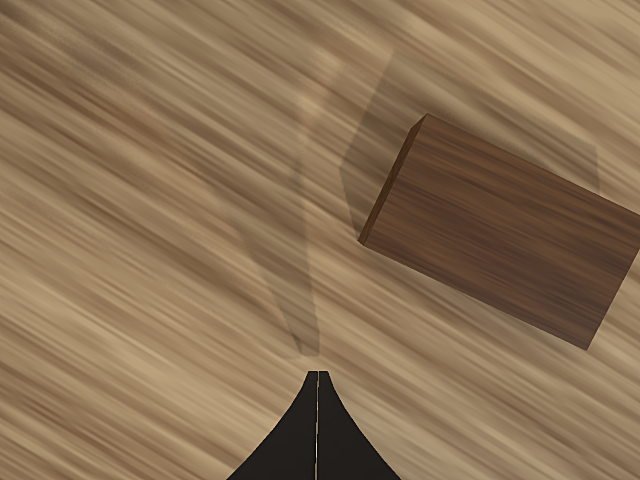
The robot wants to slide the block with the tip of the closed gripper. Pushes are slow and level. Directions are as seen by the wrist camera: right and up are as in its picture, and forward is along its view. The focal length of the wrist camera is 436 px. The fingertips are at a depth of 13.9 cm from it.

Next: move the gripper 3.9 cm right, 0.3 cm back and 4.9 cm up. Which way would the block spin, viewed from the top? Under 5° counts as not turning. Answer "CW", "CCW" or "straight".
CW
